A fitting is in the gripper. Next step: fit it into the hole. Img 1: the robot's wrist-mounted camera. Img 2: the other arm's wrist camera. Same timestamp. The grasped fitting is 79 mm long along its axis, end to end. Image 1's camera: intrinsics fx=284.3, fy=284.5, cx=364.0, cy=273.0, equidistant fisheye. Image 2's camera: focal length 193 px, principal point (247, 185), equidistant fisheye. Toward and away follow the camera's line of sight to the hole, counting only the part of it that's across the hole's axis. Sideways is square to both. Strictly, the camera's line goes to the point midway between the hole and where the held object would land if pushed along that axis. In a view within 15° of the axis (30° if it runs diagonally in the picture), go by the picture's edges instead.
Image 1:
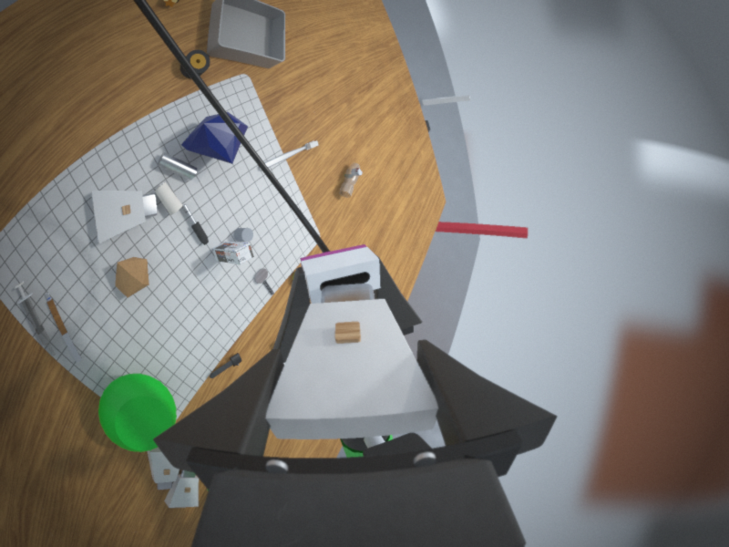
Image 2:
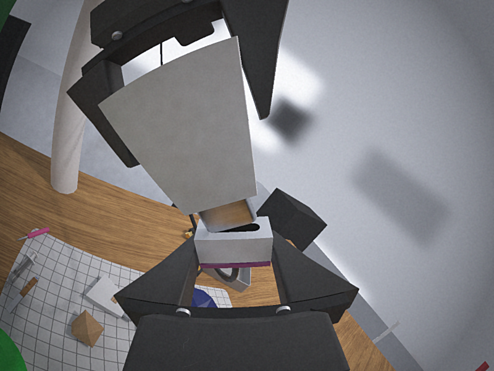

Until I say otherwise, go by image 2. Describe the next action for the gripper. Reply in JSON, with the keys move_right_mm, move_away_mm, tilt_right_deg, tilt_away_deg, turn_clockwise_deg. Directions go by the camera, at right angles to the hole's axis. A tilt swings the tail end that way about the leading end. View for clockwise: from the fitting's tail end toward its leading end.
{"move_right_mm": 0.5, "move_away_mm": 2.0, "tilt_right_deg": 17, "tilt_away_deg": 4, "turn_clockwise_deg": -1}

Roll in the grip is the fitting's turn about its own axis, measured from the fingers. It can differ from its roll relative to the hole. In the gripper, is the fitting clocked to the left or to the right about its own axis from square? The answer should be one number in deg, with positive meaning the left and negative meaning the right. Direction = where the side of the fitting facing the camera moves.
0

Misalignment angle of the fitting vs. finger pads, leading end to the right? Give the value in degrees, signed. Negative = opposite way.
0

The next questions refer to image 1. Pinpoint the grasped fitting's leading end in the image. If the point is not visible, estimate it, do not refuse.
(347, 288)

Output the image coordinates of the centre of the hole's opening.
(345, 282)

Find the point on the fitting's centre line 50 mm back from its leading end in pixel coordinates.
(349, 363)

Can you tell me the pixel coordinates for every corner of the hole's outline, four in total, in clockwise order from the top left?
(319, 282), (369, 270), (370, 281), (321, 293)

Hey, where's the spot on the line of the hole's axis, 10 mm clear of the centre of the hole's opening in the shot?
(351, 291)

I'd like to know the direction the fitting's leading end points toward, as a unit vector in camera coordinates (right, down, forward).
[-0.07, -0.56, 0.83]

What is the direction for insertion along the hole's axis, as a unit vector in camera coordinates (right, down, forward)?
[-0.35, -0.45, 0.83]

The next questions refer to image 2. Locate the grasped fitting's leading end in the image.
(232, 224)

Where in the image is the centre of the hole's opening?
(233, 227)

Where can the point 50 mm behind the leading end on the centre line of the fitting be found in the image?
(190, 134)

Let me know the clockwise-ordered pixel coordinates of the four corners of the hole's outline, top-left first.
(207, 224), (258, 222), (260, 231), (206, 232)

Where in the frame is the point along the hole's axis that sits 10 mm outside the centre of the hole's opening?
(232, 212)

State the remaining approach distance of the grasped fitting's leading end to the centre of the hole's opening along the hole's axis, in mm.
3.9 mm

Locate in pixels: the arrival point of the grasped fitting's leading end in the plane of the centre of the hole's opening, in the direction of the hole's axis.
(232, 230)

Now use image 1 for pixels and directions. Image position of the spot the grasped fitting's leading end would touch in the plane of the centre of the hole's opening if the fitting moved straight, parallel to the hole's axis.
(345, 285)

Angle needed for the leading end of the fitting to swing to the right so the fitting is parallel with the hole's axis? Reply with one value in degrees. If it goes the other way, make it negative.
-17

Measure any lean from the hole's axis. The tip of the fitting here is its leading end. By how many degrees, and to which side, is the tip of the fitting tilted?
17° to the right
